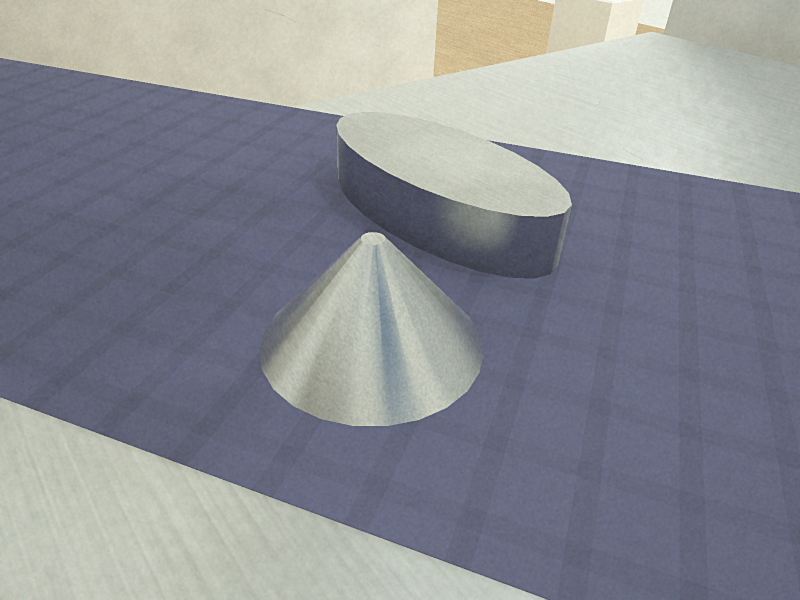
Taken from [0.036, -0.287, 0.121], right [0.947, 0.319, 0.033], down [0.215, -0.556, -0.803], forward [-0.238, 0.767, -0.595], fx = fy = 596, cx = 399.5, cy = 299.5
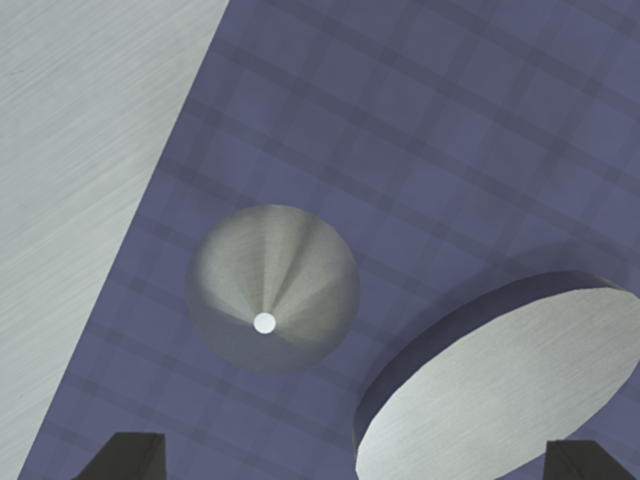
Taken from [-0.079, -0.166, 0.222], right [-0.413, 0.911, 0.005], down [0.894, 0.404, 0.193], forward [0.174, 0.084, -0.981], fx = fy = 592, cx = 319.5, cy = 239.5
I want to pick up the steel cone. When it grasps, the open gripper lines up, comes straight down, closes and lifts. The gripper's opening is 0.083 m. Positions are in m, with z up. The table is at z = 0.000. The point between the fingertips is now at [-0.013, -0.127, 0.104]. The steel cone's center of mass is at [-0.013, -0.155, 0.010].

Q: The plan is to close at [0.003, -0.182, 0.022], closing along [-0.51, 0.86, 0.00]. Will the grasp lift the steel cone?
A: No
